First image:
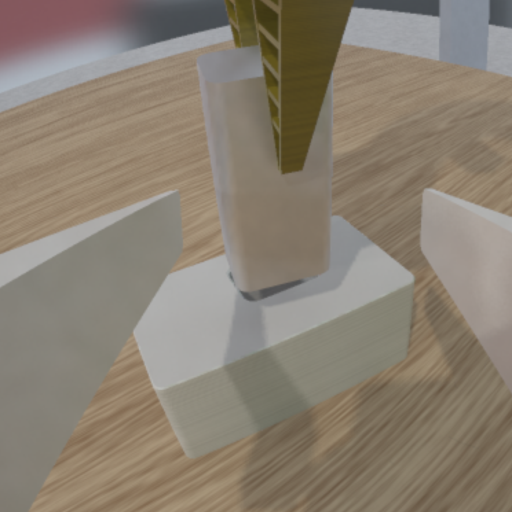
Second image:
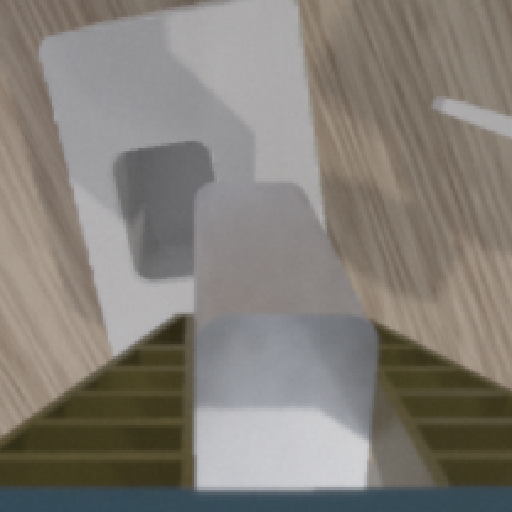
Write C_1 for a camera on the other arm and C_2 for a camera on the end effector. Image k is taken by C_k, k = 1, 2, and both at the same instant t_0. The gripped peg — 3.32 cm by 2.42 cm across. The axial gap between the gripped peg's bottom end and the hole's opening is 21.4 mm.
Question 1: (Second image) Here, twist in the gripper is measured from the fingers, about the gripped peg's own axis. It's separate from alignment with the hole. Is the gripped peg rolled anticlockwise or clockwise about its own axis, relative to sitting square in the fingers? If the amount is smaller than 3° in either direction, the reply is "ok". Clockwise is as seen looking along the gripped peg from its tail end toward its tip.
ok

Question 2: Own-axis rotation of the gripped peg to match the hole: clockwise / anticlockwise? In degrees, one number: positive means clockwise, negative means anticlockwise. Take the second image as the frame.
-10

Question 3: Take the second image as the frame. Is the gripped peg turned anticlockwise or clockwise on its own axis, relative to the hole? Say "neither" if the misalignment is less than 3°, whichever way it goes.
Clockwise

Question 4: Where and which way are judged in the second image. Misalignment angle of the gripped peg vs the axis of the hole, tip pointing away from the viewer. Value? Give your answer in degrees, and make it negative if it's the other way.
3

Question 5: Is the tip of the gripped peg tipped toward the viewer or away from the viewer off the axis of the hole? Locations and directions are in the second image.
Away

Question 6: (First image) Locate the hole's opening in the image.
(274, 271)

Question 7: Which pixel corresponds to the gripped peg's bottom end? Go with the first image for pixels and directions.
(276, 258)

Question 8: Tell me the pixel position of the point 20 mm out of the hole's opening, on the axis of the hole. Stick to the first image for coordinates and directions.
(268, 230)

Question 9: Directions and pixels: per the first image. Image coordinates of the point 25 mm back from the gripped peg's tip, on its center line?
(272, 201)

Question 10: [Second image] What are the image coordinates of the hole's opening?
(170, 214)

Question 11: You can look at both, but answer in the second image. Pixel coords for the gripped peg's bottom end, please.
(249, 256)

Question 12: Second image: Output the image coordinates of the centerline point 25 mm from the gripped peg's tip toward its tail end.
(257, 298)

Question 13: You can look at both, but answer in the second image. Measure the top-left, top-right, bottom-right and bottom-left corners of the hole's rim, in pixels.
(107, 154), (207, 138), (230, 271), (136, 284)

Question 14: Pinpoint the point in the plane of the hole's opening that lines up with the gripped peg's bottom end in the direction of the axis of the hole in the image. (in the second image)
(255, 227)

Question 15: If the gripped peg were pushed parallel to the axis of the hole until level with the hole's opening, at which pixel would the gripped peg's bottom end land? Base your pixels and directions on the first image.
(282, 304)

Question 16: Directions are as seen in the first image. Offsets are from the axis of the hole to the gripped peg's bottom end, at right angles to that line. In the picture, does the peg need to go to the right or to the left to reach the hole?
It needs to go to the left.
